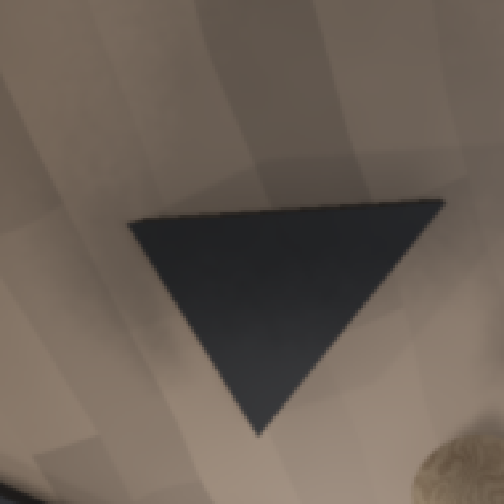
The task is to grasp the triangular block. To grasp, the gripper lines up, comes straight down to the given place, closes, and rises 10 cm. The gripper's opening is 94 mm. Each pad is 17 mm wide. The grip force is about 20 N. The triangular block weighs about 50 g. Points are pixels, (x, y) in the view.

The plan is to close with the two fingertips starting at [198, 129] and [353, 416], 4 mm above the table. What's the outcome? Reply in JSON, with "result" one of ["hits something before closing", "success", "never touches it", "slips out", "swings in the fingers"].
{"result": "success"}
